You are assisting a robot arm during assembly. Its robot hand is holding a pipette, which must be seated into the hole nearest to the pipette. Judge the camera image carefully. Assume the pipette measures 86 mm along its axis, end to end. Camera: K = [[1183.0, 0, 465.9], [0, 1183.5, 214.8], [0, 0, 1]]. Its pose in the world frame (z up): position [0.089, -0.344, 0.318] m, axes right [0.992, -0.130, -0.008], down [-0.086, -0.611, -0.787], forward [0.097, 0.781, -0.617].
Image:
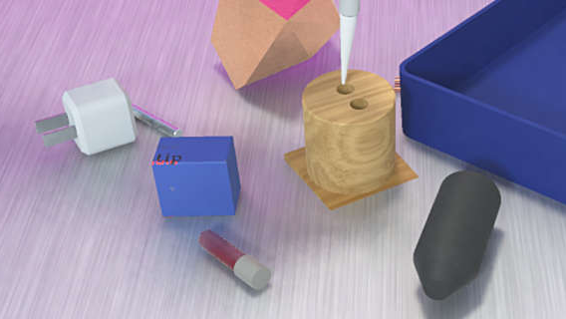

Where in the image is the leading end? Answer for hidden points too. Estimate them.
[343, 83]

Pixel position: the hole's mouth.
[345, 89]

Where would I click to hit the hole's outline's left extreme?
[336, 89]

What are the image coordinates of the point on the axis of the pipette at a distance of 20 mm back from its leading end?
[346, 45]

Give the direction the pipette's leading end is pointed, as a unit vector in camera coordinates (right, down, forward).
[-0.13, 0.73, 0.67]

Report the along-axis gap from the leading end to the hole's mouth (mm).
3.2

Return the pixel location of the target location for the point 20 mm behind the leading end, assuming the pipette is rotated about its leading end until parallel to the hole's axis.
[341, 44]

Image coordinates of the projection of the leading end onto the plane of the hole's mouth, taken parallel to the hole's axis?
[343, 89]

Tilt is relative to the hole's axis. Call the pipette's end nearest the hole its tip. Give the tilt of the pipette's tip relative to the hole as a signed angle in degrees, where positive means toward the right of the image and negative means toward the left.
-5°

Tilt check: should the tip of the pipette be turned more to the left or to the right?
right

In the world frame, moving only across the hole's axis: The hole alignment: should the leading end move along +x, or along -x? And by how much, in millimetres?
0.7 mm +x

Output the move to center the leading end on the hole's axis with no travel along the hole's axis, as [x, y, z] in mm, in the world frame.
[0.7, -0.1, 0.0]

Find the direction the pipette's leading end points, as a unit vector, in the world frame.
[-0.13, 0.09, -0.99]
